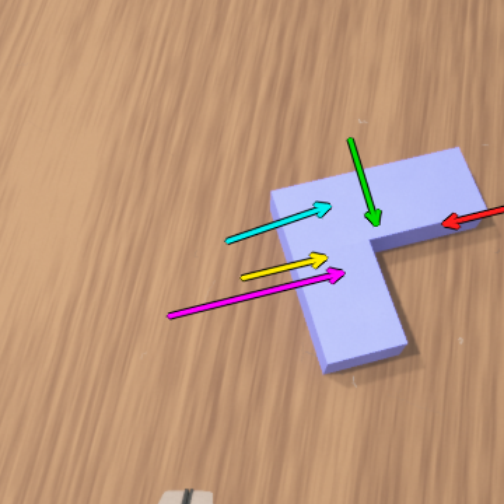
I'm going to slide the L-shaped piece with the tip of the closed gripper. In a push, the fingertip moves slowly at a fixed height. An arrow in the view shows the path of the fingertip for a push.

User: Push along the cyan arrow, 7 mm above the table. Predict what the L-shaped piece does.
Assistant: It slides, and turns clockwise by about 20° (seen from above).
